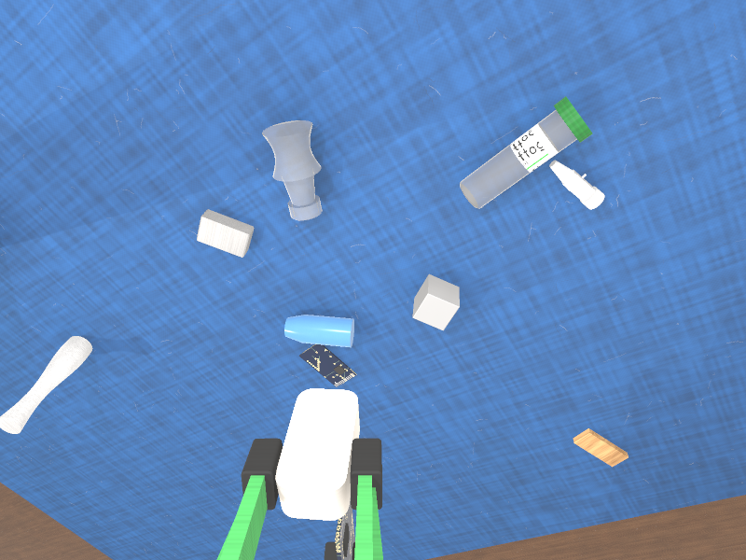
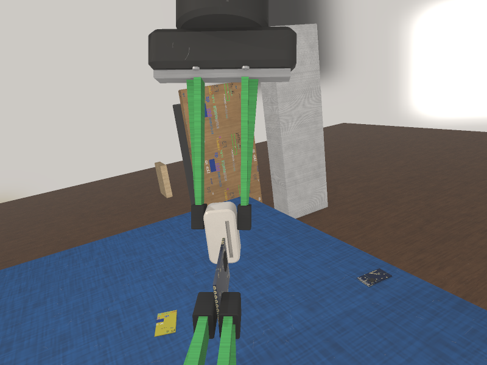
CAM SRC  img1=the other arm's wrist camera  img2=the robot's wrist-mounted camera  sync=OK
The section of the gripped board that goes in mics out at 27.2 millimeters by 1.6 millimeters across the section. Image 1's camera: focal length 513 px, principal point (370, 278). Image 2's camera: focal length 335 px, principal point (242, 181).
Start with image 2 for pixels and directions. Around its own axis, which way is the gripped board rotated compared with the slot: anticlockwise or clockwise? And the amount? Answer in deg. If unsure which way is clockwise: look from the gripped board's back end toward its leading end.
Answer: 0.0°
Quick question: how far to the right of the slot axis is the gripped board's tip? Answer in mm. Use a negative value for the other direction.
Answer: -0.1
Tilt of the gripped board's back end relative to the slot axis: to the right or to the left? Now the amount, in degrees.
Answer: Left, 0.1°
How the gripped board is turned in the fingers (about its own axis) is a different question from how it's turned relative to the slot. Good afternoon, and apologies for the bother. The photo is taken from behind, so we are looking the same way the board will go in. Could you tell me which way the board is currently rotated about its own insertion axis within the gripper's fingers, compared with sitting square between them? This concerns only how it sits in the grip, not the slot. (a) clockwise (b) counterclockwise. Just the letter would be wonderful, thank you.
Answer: b
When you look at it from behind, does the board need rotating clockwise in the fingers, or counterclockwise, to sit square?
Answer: clockwise
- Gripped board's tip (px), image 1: (342, 503)
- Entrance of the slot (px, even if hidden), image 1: (338, 462)
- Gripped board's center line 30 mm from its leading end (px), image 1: (346, 547)
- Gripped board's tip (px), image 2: (226, 257)
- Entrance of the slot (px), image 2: (229, 239)
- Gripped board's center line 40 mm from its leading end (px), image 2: (219, 296)
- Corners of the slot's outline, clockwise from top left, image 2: (225, 221), (228, 220), (233, 257), (229, 257)
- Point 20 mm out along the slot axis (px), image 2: (227, 254)
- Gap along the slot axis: 24.0 mm
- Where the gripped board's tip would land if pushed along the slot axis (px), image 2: (229, 239)
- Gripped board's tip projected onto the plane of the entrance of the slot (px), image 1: (338, 462)
